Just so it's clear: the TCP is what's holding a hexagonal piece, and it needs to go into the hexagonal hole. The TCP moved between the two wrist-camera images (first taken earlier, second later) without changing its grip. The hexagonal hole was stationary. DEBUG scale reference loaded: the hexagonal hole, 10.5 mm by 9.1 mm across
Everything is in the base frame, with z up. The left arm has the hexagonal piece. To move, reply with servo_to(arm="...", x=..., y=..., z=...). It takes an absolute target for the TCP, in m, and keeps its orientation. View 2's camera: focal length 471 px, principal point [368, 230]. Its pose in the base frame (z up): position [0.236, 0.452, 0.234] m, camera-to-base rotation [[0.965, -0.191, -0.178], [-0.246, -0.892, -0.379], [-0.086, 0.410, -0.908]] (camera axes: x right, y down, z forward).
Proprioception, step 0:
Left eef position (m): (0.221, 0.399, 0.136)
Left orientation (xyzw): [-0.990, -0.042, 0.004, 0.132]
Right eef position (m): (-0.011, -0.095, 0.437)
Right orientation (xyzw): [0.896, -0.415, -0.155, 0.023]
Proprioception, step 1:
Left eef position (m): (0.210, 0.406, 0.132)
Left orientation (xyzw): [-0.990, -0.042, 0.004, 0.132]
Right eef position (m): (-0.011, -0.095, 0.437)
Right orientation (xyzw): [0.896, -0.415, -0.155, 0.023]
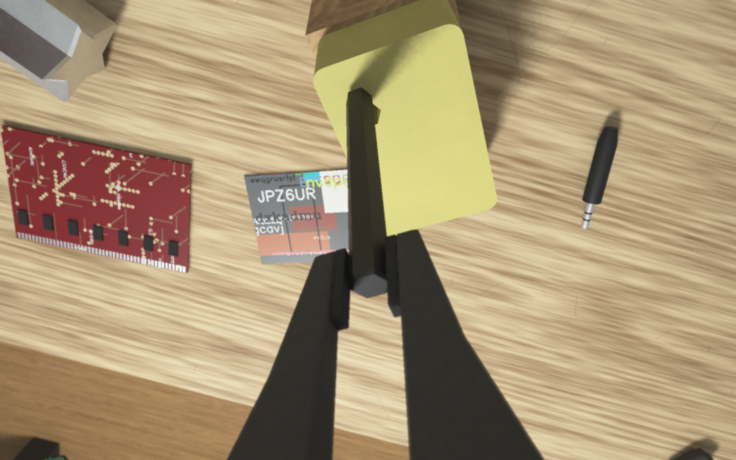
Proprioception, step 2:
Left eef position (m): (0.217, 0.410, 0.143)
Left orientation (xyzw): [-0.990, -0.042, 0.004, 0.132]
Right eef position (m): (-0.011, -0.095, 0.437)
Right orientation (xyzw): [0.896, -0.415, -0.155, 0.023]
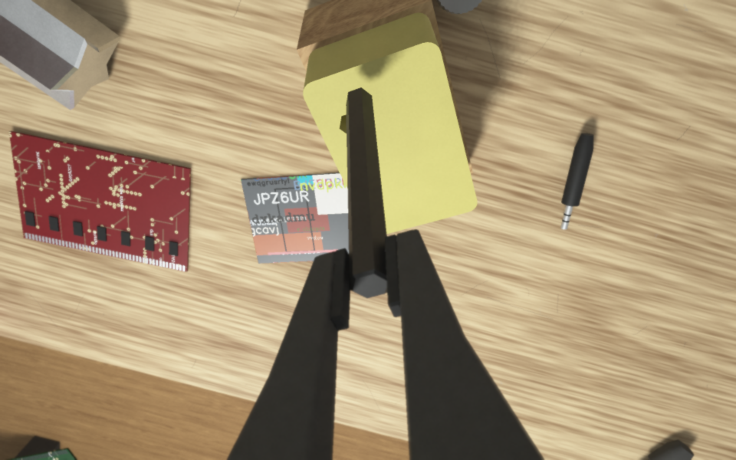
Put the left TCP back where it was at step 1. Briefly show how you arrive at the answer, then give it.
Now at (0.217, 0.410, 0.143)
Move by (-0.007, -0.004, -0.011)
x: 0.217 - 0.007 = 0.210
y: 0.410 - 0.004 = 0.406
z: 0.143 - 0.011 = 0.132
Answer: servo_to(arm="left", x=0.210, y=0.406, z=0.132)
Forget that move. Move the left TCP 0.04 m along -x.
servo_to(arm="left", x=0.177, y=0.410, z=0.143)
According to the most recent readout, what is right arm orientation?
[0.896, -0.415, -0.155, 0.023]
